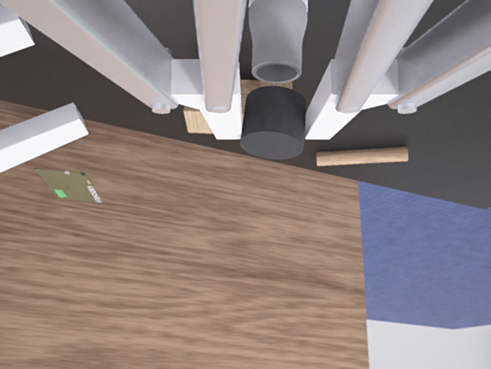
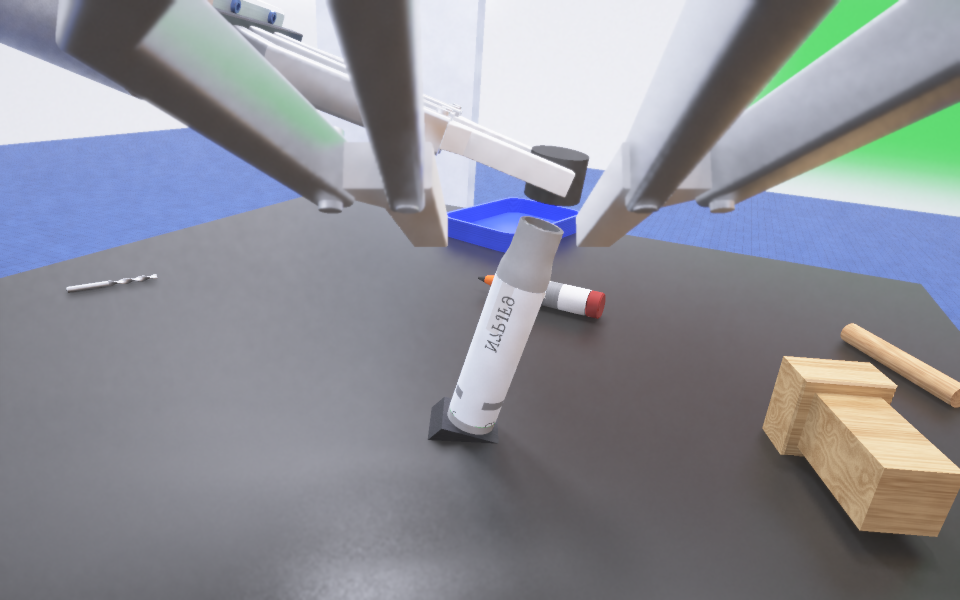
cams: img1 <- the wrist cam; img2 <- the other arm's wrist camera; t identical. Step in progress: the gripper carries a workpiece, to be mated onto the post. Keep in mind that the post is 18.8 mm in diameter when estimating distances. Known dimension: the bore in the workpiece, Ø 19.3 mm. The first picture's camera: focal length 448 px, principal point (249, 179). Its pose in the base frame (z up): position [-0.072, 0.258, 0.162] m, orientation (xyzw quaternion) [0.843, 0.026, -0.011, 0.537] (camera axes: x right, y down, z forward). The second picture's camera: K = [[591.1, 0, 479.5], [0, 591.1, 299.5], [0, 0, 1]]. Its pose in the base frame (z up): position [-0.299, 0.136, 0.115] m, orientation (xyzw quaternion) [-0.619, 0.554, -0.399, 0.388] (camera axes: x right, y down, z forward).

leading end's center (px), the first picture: (276, 102)
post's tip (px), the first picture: (276, 73)
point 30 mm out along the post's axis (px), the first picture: (274, 150)
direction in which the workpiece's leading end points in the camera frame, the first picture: [0.11, -0.93, 0.36]
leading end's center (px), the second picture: (551, 197)
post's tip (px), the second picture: (542, 224)
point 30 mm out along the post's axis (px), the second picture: (568, 152)
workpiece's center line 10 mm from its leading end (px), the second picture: (556, 172)
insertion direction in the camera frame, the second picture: [-0.30, 0.88, 0.36]
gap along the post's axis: 11.6 mm
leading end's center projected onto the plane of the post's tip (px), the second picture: (541, 224)
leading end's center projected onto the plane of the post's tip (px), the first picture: (276, 73)
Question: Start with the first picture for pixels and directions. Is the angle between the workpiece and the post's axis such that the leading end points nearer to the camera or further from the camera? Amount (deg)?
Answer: 10° further
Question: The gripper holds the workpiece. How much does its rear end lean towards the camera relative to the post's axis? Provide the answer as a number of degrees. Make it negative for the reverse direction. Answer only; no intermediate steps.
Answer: 10
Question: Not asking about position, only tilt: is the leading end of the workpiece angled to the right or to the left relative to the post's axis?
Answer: right
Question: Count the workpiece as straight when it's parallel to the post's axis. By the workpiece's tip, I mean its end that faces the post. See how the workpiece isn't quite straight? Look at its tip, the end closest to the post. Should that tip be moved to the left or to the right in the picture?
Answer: Left
